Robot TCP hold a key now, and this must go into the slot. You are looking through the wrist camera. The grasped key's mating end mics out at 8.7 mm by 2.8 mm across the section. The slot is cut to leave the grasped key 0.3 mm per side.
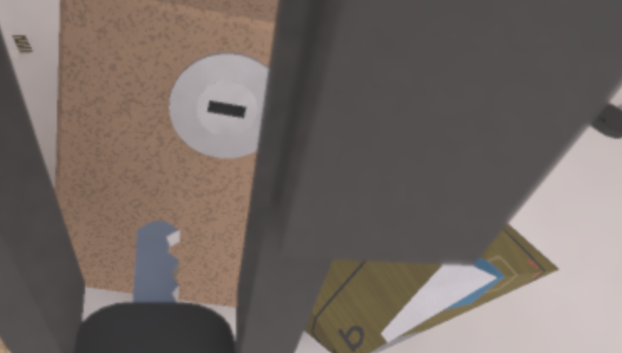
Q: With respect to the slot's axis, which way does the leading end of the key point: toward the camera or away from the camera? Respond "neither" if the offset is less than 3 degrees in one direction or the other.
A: away

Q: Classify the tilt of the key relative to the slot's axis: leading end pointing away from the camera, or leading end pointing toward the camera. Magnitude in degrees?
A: away, 5.3 degrees

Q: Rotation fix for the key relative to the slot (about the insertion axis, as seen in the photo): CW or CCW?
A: CW

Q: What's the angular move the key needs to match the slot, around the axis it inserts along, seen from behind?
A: 8.1 degrees clockwise

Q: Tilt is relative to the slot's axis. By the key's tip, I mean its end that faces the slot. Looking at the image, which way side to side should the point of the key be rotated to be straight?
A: Right

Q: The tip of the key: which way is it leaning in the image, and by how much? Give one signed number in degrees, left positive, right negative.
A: 2.1°
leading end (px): (159, 226)
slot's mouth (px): (226, 109)
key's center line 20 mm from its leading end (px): (157, 289)
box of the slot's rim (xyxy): [206, 99, 246, 118]
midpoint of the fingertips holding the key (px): (158, 339)
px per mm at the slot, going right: 4.2

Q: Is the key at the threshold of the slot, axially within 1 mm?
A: no
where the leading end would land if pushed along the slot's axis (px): (169, 103)
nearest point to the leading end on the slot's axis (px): (226, 232)
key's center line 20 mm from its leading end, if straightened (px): (153, 297)
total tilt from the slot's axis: 5.7 degrees
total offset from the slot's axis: 14 mm
